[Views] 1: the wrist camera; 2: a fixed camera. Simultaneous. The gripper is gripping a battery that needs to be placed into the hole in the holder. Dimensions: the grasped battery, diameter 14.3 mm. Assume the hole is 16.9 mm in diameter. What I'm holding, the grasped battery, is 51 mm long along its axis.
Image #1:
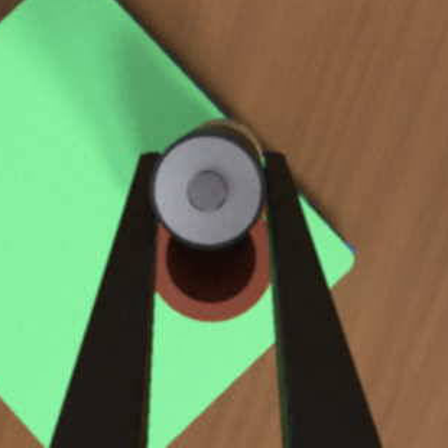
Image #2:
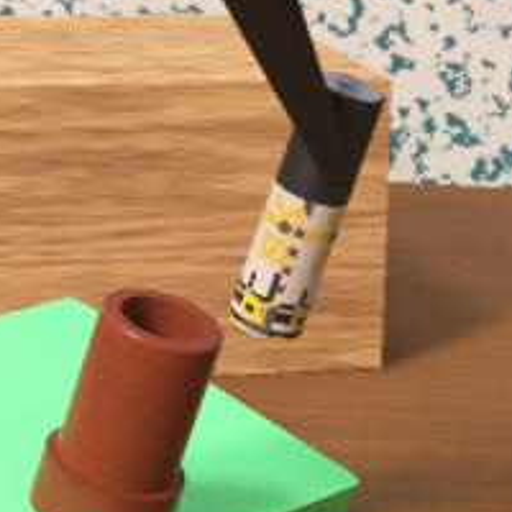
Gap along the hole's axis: 3.7 mm
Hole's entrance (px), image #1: (210, 256)
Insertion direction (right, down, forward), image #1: [0.03, 0.07, 1.00]
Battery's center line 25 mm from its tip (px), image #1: (216, 170)
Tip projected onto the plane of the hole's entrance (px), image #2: (258, 342)
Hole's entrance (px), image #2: (163, 318)
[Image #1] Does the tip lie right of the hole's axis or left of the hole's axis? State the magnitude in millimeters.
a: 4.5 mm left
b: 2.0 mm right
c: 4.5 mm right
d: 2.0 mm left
b
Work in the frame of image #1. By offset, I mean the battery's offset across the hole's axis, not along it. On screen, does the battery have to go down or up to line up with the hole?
Down
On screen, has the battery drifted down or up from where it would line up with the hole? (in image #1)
Up
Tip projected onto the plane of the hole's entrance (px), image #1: (221, 155)
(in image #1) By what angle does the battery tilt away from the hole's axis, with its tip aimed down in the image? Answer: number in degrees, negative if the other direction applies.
1
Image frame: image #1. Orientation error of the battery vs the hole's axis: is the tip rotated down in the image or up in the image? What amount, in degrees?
1° down
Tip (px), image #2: (264, 325)
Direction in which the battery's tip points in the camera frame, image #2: [-0.34, 0.88, 0.34]
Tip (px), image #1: (222, 157)
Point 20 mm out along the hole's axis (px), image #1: (210, 284)
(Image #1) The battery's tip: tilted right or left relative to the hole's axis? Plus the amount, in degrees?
3° right
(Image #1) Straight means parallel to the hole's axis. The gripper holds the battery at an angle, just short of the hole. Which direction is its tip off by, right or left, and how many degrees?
Right, 3 degrees
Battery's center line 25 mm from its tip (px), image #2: (306, 207)
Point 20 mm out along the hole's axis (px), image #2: (194, 225)
